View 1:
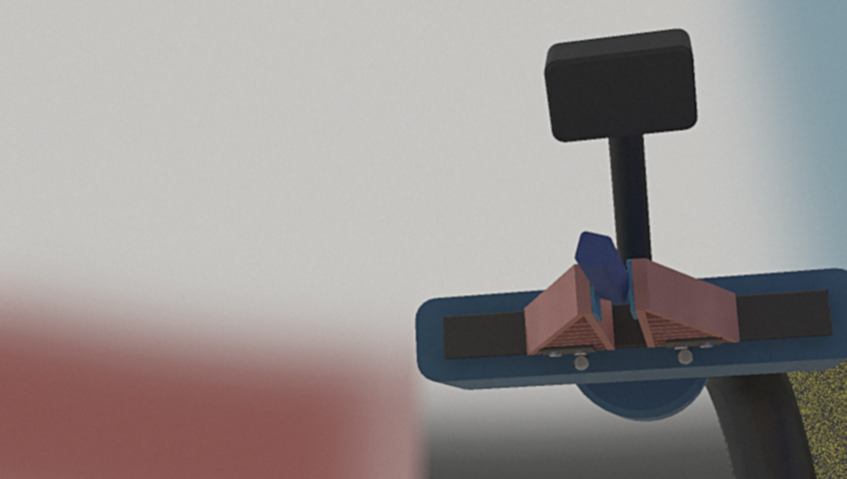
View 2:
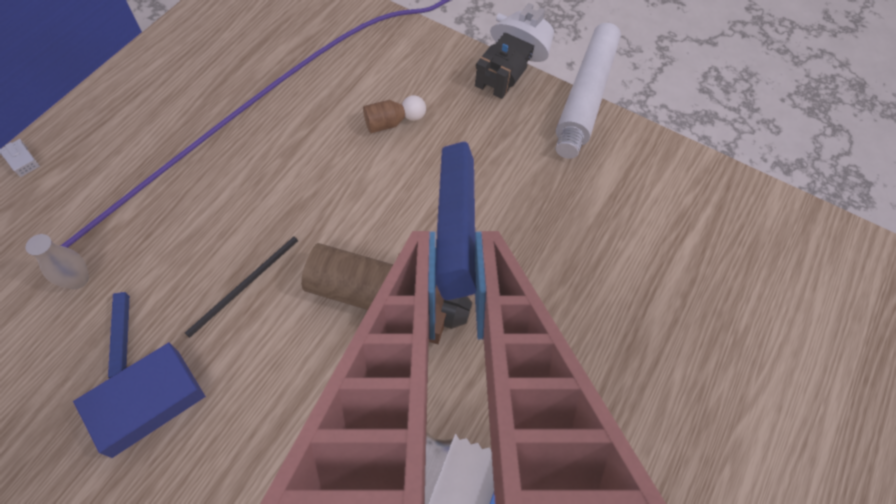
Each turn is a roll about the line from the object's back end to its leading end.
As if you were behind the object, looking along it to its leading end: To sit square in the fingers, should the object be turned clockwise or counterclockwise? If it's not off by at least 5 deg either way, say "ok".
clockwise

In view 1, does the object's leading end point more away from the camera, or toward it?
toward

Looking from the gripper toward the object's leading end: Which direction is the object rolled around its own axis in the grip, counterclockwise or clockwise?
counterclockwise

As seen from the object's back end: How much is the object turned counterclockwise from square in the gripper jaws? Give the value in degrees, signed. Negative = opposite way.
18

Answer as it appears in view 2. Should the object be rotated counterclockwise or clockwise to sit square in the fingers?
clockwise
